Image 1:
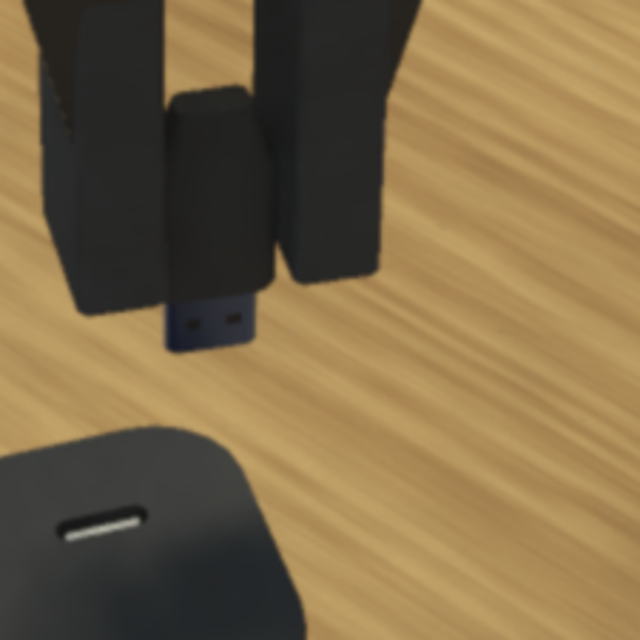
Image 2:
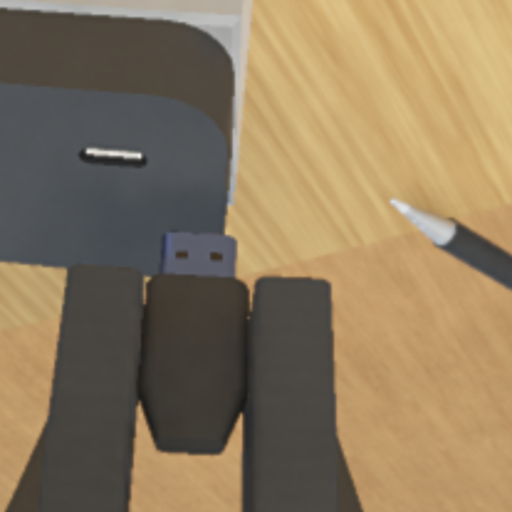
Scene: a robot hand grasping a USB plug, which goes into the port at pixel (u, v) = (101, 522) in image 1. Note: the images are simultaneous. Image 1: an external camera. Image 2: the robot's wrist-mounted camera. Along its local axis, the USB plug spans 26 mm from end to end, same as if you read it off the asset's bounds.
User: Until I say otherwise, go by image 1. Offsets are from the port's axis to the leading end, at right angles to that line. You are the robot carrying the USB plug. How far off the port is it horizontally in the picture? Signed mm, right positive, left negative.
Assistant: +11 mm
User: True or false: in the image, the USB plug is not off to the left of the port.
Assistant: True
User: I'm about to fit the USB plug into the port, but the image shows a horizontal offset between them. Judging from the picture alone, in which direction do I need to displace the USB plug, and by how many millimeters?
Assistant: Left, 11 mm.
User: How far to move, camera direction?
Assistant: 7 mm toward the camera.
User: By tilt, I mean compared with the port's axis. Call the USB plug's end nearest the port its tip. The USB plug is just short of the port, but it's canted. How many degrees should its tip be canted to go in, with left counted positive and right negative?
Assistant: -3.0°
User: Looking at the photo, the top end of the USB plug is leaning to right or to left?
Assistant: right
